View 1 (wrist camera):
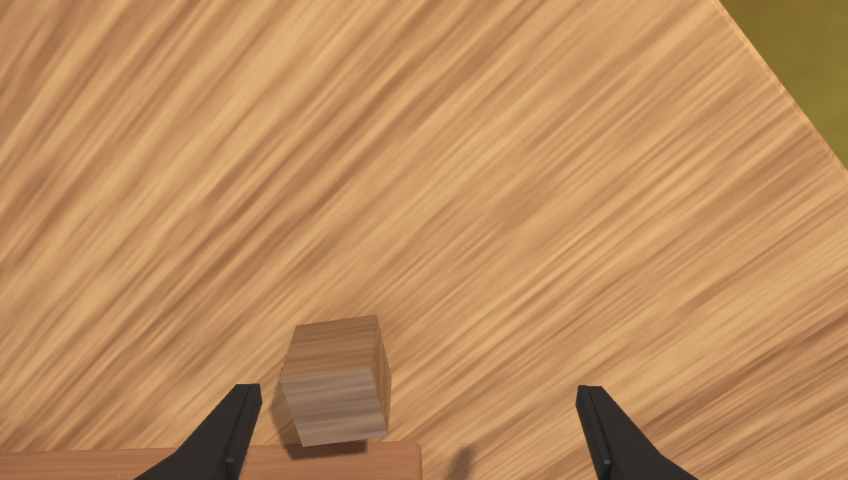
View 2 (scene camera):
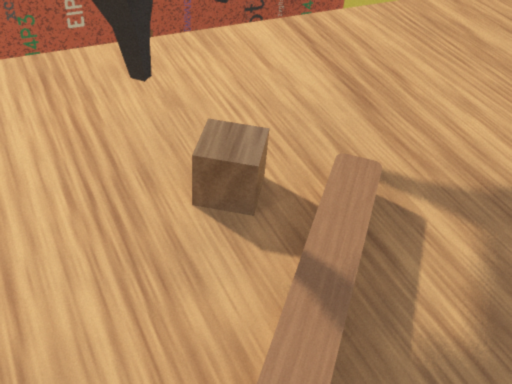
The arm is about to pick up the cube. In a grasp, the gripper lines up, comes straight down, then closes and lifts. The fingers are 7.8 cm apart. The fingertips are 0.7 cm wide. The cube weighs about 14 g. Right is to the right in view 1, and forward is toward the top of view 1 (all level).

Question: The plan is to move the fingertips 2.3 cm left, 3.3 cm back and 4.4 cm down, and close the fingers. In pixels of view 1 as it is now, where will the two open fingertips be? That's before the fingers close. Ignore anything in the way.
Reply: [232, 378] and [467, 379]

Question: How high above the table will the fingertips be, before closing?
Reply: 1.5 cm

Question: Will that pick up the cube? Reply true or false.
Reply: true

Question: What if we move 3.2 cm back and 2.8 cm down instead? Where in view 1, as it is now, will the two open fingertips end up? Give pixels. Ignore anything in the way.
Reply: [294, 410] and [545, 412]

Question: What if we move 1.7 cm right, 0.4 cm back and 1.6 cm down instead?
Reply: [338, 361] and [623, 363]

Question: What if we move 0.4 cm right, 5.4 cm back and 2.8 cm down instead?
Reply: [312, 460] and [551, 461]
